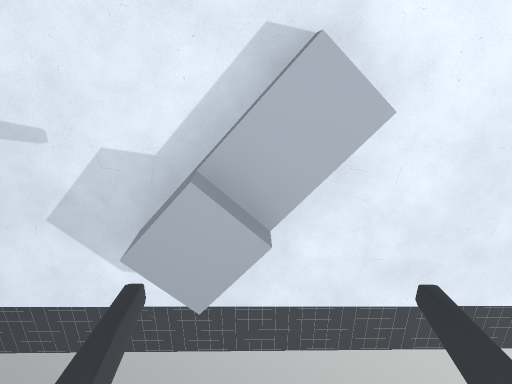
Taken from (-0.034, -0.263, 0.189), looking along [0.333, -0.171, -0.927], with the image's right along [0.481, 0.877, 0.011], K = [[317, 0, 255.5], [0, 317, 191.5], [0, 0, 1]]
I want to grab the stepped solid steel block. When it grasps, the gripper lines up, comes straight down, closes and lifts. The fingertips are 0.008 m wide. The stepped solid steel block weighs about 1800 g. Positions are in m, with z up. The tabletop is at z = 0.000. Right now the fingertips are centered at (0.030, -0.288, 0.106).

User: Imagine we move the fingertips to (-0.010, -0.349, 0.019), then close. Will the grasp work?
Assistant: No

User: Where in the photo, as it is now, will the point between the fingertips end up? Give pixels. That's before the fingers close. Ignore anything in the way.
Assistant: (141, 181)

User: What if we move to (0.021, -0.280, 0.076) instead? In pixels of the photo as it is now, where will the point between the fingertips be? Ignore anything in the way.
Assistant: (282, 215)

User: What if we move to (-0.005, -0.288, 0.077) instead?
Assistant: (232, 173)
